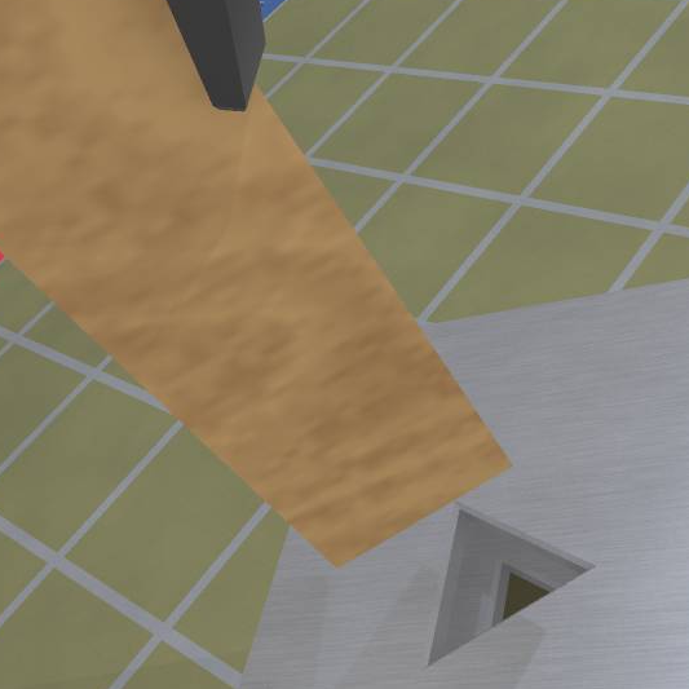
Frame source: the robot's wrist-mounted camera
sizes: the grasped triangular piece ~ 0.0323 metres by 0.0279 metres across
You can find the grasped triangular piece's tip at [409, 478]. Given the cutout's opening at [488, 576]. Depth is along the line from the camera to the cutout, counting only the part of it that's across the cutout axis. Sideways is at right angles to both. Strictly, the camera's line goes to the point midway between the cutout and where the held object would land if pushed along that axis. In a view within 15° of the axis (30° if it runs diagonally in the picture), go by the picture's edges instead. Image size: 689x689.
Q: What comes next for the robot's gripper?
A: It's lined up and straight, so guide it straight in.
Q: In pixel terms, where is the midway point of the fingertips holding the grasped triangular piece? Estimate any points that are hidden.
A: [64, 71]
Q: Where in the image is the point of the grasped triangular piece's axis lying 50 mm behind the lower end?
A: [226, 258]
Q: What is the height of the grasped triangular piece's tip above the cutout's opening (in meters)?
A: 0.033 m
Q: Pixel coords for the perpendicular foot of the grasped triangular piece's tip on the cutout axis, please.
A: [407, 479]
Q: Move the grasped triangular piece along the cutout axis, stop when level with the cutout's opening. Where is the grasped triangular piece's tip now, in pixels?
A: [491, 576]
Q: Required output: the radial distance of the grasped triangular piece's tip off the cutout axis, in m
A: 0.001 m
